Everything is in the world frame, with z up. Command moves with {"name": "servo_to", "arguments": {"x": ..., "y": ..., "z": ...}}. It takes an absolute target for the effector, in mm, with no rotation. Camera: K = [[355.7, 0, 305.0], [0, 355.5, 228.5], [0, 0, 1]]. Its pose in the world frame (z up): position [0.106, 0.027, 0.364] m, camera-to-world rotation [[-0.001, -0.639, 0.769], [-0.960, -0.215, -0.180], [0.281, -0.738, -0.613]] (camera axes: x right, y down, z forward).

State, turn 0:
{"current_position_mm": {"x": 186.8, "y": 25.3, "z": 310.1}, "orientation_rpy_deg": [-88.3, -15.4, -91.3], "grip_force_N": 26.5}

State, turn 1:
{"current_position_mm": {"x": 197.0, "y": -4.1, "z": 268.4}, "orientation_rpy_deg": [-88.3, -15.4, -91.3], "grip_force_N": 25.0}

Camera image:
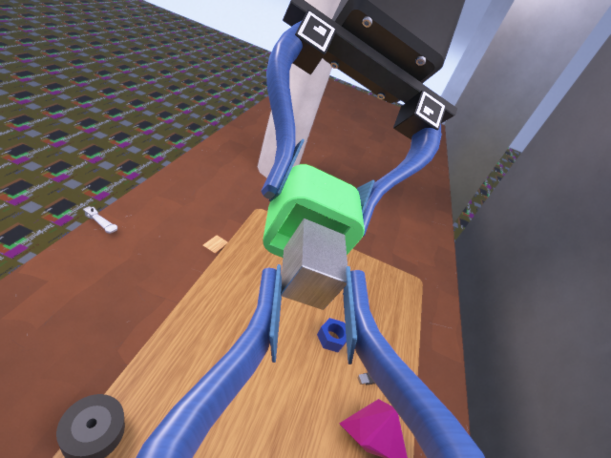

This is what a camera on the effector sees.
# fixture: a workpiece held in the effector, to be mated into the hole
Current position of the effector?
{"x": 197.0, "y": -4.1, "z": 268.4}
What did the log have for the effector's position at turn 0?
{"x": 186.8, "y": 25.3, "z": 310.1}
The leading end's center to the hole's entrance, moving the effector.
{"name": "servo_to", "arguments": {"x": 204.5, "y": -3.2, "z": 264.4}}
